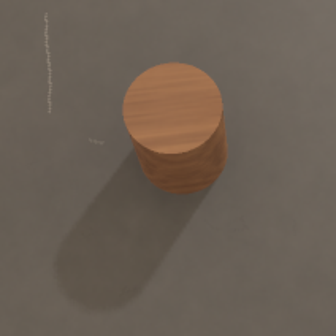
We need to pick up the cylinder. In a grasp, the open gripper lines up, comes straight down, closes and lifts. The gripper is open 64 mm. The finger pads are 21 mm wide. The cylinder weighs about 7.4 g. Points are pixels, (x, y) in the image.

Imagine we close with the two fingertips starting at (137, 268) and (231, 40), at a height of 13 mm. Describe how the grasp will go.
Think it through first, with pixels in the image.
Way in: clear.
The fingers overlap it by 16 mm from their tips.
Width at the pads: 22 mm
Once gripped, the pads press on it head-on.
Weight: about 7.4 g
Center of mass: (178, 131), 3 mm horizontally from the middle of where it's gripped
The pads can hold that.
Answer: It's held firmly, and lifts cleanly.
